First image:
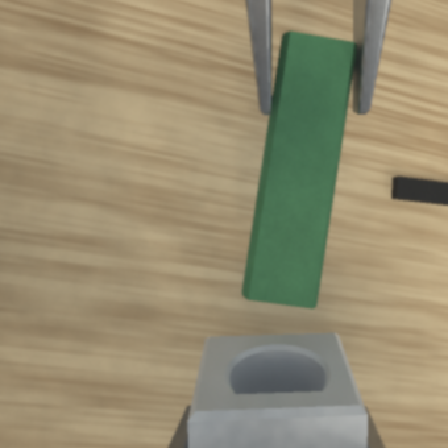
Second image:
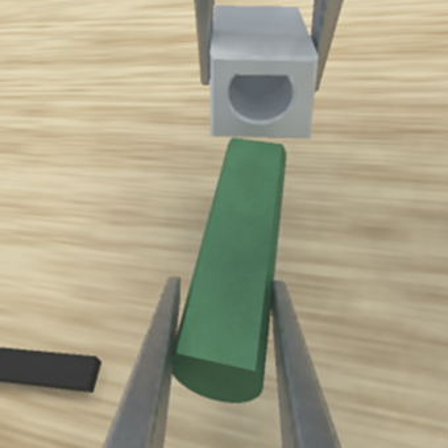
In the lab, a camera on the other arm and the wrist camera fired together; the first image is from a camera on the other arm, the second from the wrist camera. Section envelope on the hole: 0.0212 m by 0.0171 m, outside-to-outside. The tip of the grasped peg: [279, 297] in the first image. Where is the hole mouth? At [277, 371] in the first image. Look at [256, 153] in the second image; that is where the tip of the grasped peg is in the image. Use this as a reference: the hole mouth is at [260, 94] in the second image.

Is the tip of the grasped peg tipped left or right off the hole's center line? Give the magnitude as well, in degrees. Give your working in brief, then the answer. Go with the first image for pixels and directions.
Tip at [279, 297]
50 mm back along its center line: [310, 100]
If it were straight, that would be at [277, 96]
The difference has a component of 33.2 px right
At about 4.08 px/mm, that's 33.2 / 4.08 = 8.1 mm
Its rear end leans asin(8.1 / 50) = 9° that way, so its tip points left
=> 9 degrees left

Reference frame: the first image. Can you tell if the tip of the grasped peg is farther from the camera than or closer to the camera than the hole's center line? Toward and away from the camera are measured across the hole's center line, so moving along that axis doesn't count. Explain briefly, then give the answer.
The first image: tip at [279, 297], hole at [277, 371]
The second image: tip at [256, 153], hole at [260, 94]
Let g be the gap along the axis, d the offset away from the first image's camera, and s the offset to the right in the first image
s ≈ 0.5 mm
In the first image it looks 16.9 mm out along the axis: 0.85 g + 0.52 d = 16.9
In the second image it looks 18.6 mm out along the axis: 0.49 g + 0.86 d - 0.16 s = 18.6
Solving: g = 10.1 mm, d = 16.0 mm
=> Farther

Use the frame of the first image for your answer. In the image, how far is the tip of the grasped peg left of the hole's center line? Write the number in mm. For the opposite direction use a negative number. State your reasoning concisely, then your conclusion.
Tip at [279, 297], hole at [277, 371]
Gap along the axis ≈ 9.9 mm
Pushed straight in, it lands at [279, 335]
Its miss has a component of 2.1 px right
Scale that way ≈ 4.23 px/mm
Offset = 2.1 / 4.23 = 0.5 mm
=> -0.5

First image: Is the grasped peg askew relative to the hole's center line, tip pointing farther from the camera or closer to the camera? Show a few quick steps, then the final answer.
If it were straight, the grasped peg would be seen about 67° from end-on
It's seen about 74° from end-on
Its rear end leans 74 - 67 = 7° farther from the camera, so its tip points closer to the camera
=> Closer

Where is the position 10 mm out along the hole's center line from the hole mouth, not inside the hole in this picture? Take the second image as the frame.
[262, 110]

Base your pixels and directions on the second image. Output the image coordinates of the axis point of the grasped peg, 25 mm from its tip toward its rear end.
[244, 216]

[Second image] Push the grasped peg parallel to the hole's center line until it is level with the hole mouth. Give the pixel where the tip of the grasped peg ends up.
[255, 135]

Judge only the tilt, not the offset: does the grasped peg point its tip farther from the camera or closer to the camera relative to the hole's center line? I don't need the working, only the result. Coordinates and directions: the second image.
Closer

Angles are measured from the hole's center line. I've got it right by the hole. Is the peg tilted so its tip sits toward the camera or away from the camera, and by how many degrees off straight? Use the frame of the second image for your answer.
Tip toward the camera, 5°

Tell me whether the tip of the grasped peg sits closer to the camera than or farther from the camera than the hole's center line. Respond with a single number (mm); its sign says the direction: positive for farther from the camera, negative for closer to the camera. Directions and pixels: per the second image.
15.8

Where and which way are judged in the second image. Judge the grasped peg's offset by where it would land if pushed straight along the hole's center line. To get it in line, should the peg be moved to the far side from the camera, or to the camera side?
To the camera side, 15.8 mm.
